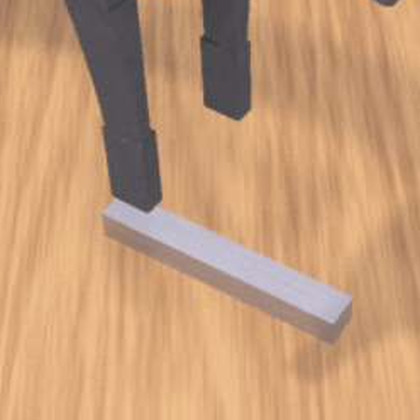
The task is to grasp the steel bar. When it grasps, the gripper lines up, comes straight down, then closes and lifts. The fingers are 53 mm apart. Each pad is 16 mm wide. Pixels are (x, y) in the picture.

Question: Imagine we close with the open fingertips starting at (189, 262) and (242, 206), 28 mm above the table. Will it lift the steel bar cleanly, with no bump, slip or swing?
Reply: No
